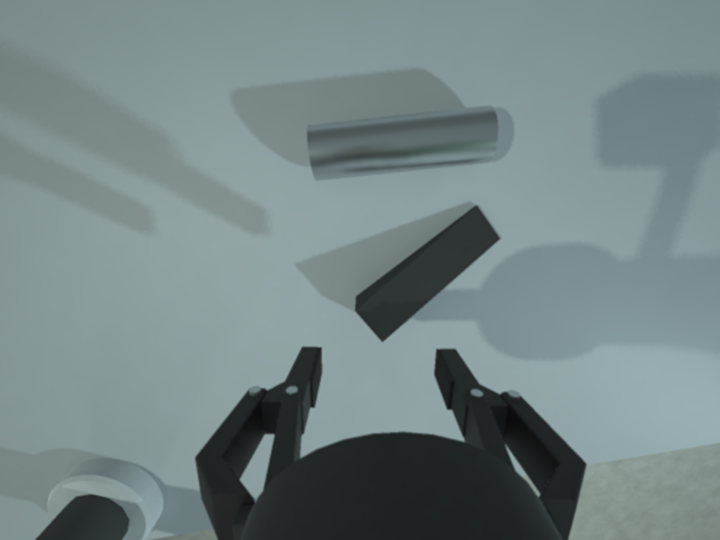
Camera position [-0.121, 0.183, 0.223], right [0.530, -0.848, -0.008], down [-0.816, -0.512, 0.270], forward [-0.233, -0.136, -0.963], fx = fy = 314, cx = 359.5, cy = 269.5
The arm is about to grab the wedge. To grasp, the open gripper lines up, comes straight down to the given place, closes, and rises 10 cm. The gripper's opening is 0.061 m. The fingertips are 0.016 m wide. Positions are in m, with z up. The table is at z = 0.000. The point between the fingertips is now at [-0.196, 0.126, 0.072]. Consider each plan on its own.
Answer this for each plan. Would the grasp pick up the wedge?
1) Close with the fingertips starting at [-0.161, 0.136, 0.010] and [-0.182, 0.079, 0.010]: Yes.
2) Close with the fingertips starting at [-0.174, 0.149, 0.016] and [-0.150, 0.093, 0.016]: No.
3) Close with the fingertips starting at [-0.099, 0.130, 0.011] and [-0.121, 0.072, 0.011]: No.
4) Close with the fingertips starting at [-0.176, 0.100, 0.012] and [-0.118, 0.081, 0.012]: No.
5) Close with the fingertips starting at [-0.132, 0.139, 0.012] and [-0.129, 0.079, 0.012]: No.
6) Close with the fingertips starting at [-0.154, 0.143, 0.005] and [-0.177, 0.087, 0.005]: Yes.
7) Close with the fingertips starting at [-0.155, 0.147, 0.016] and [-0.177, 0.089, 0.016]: Yes.
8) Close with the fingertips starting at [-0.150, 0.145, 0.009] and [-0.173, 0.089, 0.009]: Yes.
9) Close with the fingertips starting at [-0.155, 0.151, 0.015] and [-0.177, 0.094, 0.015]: Yes.
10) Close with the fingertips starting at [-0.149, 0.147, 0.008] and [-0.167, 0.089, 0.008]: Yes.
